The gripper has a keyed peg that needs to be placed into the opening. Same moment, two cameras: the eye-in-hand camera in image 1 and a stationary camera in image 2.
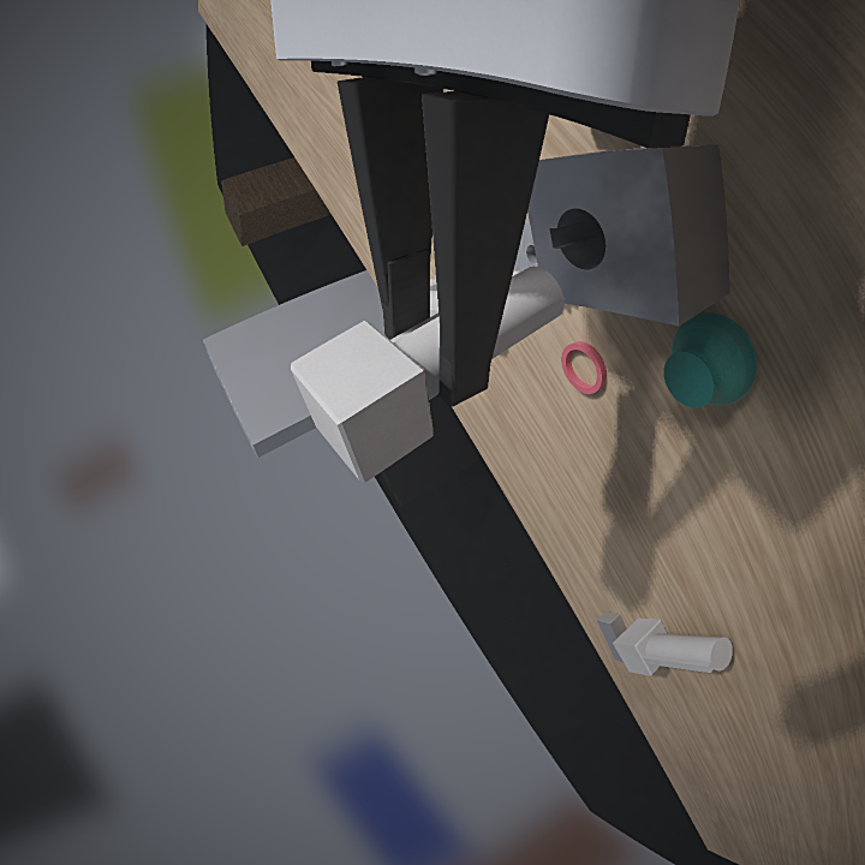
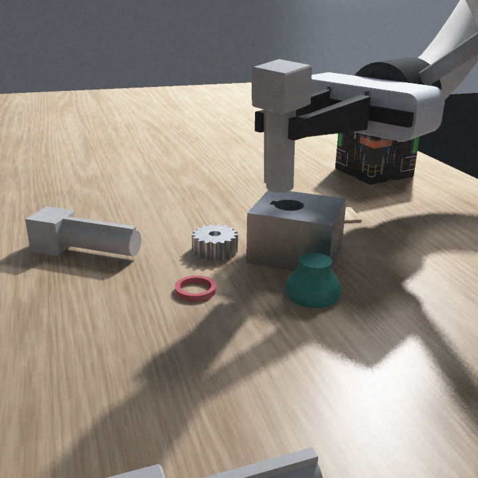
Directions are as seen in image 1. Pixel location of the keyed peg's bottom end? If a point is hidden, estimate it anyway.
[542, 292]
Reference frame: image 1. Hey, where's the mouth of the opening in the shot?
[580, 239]
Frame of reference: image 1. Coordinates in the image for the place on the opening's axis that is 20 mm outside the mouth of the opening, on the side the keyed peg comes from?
[541, 252]
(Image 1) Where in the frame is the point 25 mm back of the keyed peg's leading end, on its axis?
[489, 324]
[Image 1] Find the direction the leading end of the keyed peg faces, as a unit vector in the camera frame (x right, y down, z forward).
[0.78, -0.54, 0.31]
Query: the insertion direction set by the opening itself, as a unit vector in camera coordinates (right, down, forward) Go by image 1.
[0.81, -0.45, 0.37]
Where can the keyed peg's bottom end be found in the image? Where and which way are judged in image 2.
[279, 186]
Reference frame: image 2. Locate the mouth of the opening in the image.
[289, 205]
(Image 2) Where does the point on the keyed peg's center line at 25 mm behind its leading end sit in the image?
[280, 154]
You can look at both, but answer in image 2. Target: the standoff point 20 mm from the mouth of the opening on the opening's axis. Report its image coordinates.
[290, 179]
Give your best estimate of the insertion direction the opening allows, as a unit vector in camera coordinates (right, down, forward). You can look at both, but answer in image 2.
[-0.01, 0.91, 0.42]
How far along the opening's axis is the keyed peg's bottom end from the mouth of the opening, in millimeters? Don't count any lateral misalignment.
19.2 mm
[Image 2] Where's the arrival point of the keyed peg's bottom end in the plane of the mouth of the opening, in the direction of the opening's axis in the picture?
[278, 211]
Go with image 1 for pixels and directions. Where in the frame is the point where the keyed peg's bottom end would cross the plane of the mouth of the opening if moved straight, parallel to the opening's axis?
[578, 278]
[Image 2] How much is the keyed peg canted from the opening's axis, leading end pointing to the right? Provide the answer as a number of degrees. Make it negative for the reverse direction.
1.4
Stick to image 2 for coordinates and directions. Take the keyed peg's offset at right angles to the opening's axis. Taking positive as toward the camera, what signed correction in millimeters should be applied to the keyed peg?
-13.4 mm
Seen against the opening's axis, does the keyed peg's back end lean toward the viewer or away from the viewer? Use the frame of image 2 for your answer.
toward
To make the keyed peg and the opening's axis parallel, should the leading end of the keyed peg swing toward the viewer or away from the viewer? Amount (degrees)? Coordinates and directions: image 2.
5.9° toward
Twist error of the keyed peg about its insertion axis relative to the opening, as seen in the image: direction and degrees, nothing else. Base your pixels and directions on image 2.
clockwise 23.1°
